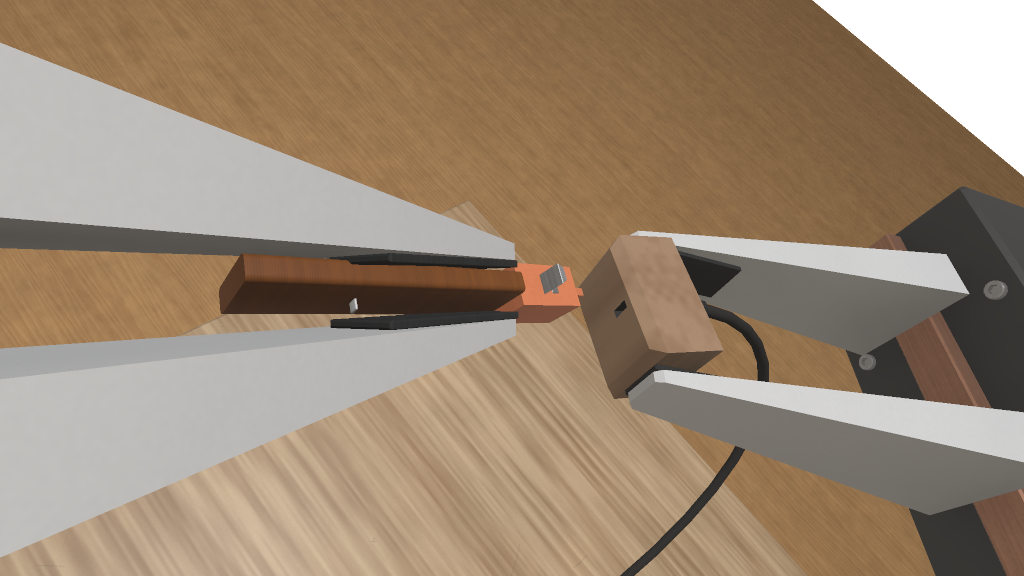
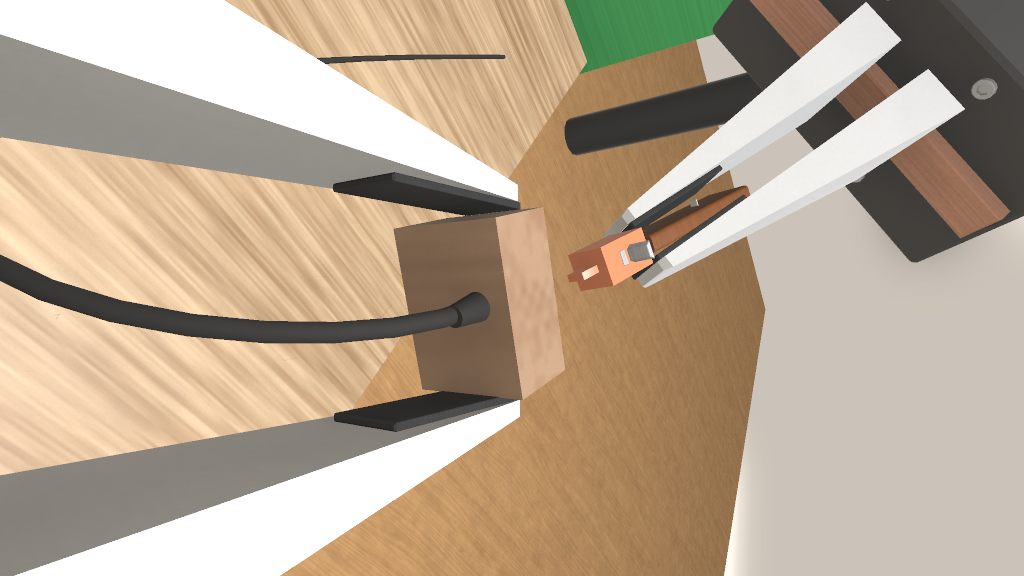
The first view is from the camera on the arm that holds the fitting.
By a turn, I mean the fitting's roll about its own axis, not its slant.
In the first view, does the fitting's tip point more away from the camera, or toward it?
Away
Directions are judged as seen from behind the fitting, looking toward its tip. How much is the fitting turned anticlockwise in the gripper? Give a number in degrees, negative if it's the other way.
22.4
